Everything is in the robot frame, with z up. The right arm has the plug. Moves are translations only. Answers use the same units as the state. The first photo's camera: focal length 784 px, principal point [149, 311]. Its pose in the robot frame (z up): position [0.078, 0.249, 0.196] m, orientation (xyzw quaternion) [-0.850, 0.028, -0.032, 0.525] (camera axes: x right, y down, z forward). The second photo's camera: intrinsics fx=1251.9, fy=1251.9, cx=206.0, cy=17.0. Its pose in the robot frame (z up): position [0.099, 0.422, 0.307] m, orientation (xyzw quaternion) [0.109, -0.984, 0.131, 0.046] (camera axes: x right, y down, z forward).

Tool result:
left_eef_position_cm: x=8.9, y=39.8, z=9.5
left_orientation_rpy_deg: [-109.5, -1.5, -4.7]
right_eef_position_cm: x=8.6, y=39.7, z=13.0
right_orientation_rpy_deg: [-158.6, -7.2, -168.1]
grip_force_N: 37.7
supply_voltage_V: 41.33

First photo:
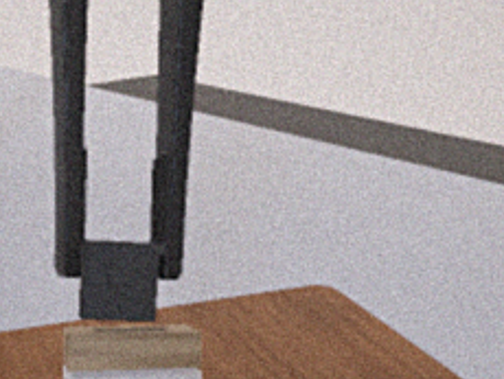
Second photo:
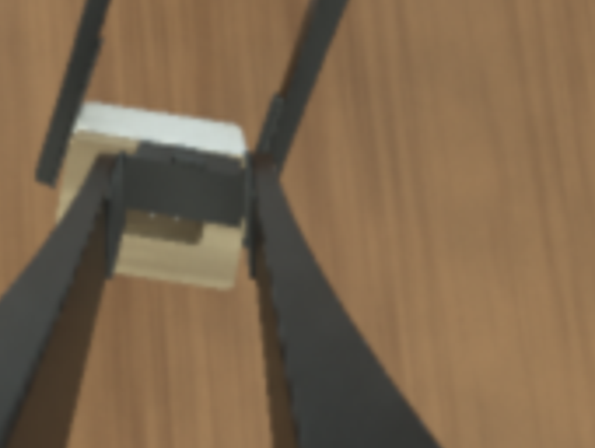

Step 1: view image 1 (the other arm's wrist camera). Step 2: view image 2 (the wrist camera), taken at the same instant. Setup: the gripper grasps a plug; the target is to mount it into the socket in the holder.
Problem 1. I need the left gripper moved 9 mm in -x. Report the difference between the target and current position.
x=-0.9, y=0.0, z=0.0
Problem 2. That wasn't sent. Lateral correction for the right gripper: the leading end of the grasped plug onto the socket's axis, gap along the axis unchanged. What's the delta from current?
x=0.3, y=0.8, z=-0.3
